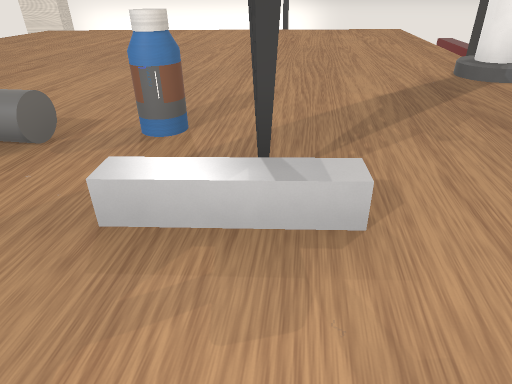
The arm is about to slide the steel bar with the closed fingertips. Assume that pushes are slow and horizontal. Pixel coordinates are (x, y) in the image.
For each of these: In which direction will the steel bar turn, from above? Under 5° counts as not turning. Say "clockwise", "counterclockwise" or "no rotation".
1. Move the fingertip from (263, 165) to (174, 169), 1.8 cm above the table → no rotation
